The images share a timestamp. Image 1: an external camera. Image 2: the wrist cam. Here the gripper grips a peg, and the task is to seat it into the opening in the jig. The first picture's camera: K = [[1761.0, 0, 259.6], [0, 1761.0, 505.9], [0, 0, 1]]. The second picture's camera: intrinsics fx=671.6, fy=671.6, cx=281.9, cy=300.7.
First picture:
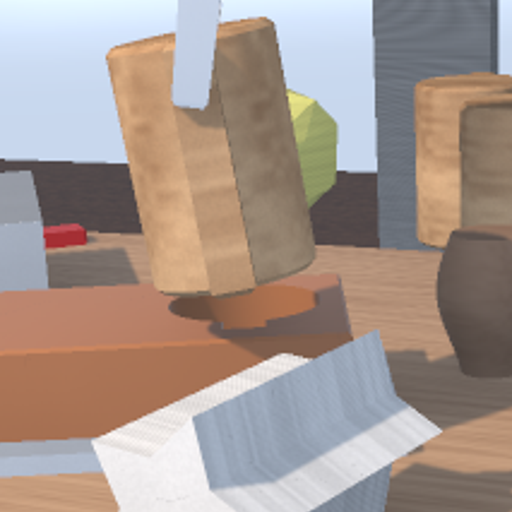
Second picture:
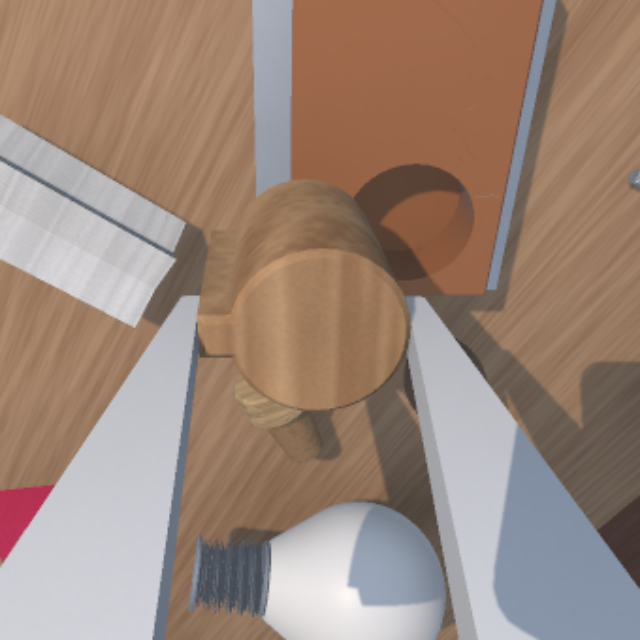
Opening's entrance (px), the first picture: [244, 302]
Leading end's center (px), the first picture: [236, 275]
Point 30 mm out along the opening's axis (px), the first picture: [236, 161]
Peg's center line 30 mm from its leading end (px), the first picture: [206, 123]
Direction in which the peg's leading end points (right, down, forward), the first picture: [0.19, 0.93, 0.31]
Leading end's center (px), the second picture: [302, 244]
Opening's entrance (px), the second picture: [409, 225]
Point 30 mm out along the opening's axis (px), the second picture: [431, 287]
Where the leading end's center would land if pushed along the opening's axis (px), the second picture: [301, 222]
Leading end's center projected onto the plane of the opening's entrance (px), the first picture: [240, 335]

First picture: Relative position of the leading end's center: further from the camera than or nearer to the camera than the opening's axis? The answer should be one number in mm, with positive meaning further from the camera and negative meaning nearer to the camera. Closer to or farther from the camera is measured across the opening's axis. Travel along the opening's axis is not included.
-27

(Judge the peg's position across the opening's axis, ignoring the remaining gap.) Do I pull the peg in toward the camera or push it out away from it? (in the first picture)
Push it out away from the camera, 27 mm.

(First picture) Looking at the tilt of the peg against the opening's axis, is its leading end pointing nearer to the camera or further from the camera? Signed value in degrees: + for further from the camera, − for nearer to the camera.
-2

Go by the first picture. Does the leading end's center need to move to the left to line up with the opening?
No

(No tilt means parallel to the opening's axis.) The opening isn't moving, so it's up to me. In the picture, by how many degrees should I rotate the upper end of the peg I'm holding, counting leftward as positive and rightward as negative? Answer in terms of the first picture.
-8°

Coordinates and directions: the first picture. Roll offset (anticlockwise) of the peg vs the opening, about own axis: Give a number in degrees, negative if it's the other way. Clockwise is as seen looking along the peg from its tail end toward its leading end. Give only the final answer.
0
